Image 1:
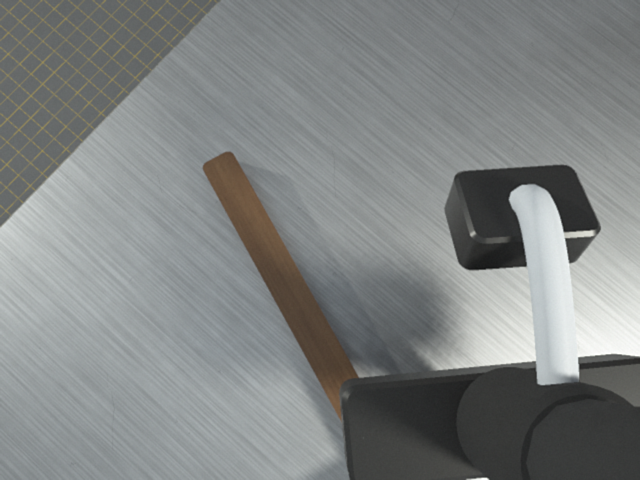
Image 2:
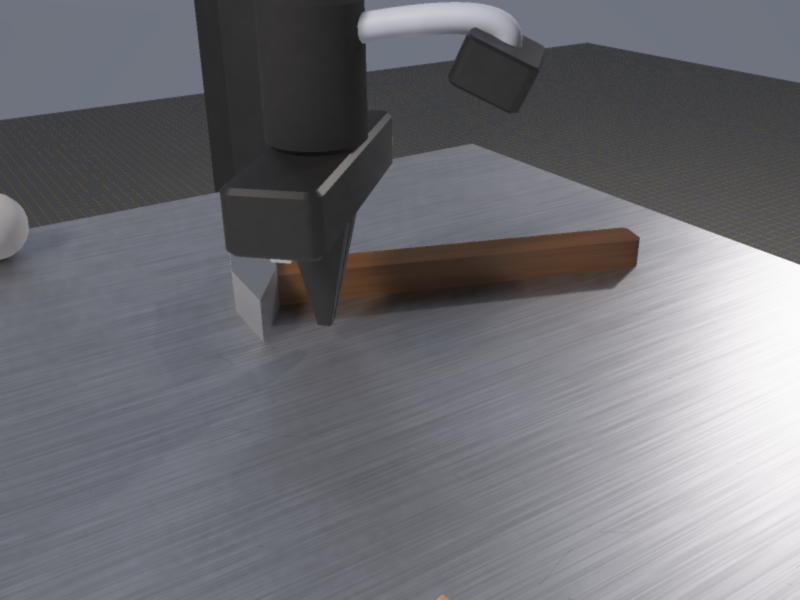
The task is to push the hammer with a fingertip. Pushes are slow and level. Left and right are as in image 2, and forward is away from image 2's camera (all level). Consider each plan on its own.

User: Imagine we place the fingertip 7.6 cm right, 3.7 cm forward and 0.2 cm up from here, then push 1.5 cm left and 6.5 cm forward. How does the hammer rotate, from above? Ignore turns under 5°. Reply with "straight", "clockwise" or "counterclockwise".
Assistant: counterclockwise

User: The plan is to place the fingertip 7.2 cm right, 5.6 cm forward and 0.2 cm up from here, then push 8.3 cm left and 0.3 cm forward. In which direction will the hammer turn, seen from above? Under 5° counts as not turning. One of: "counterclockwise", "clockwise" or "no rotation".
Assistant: counterclockwise

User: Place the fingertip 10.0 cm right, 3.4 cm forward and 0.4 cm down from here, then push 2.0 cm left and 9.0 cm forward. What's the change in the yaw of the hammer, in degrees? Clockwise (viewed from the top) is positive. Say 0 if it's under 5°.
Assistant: -26

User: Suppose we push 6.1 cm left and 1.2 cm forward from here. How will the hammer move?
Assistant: It slides, and turns clockwise by about 30° (seen from above).

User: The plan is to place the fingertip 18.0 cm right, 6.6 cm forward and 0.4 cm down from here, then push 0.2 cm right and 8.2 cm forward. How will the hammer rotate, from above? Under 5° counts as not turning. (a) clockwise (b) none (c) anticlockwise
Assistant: c

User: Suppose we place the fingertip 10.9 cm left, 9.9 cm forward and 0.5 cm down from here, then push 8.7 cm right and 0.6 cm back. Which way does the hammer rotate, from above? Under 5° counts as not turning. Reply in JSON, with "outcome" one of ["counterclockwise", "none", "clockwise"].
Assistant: {"outcome": "clockwise"}

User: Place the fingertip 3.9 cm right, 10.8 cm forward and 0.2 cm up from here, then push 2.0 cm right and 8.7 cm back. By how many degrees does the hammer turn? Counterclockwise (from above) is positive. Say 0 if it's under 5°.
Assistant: -38

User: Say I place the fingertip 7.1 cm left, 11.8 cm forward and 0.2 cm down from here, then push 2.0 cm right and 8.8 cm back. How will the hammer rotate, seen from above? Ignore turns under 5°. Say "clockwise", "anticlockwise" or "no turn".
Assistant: anticlockwise

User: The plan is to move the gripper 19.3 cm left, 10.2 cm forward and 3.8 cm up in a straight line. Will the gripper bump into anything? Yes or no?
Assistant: Yes

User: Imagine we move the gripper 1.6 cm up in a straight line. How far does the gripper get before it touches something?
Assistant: All the way
